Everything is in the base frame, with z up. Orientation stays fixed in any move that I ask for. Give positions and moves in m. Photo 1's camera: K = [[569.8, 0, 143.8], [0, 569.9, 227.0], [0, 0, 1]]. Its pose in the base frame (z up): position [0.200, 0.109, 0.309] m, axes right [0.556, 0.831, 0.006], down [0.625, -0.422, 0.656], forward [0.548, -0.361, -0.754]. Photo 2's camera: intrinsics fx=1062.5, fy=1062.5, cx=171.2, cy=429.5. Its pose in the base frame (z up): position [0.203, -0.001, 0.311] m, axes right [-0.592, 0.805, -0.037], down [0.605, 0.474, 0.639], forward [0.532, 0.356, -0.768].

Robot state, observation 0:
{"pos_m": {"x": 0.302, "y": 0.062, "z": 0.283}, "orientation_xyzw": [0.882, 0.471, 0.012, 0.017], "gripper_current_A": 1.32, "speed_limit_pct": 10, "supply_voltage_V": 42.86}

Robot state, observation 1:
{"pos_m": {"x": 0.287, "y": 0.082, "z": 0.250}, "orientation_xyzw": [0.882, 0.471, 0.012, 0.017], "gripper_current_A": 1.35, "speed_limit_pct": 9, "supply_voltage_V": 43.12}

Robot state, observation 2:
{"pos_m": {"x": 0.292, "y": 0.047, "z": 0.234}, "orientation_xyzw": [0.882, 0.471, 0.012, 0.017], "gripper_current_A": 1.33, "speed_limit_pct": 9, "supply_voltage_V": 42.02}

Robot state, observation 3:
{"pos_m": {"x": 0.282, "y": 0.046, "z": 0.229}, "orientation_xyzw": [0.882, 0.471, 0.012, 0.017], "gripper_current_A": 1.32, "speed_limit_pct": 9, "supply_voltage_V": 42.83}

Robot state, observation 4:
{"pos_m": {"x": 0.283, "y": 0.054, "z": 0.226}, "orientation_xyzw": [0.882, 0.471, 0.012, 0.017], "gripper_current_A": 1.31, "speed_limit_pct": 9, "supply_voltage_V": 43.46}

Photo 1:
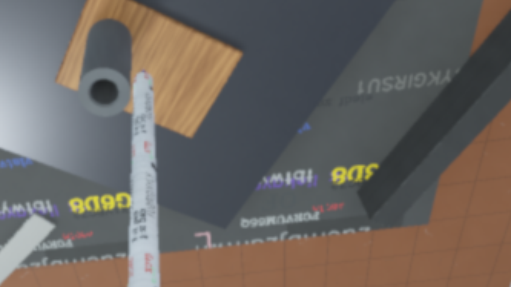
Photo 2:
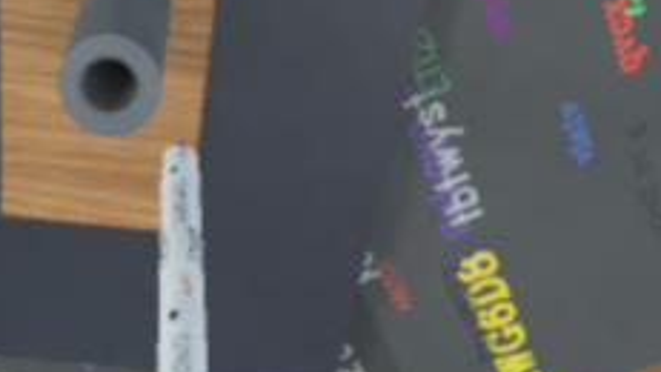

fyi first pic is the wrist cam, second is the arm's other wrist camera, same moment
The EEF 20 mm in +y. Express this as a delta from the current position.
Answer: {"x": 0.000, "y": 0.020, "z": 0.000}
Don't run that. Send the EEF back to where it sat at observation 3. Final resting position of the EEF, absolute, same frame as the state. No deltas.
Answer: {"x": 0.282, "y": 0.046, "z": 0.229}
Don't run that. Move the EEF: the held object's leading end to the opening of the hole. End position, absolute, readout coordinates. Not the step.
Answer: {"x": 0.282, "y": 0.035, "z": 0.226}
